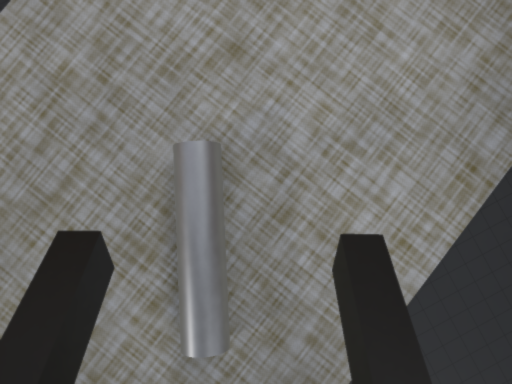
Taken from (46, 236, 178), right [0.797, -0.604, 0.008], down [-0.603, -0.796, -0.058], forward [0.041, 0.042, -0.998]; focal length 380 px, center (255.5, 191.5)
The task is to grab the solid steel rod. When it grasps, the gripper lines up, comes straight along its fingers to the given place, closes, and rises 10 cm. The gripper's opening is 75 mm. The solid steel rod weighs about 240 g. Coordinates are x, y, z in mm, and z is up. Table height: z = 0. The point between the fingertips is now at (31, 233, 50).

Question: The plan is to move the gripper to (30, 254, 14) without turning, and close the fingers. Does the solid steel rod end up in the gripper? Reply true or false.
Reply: true

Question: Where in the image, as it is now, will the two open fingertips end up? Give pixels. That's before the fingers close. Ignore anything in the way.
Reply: (111, 201) and (286, 203)

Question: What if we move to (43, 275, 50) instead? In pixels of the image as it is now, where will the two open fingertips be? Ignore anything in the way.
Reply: (66, 125) and (288, 128)

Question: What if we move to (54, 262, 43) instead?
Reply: (123, 140) and (332, 143)
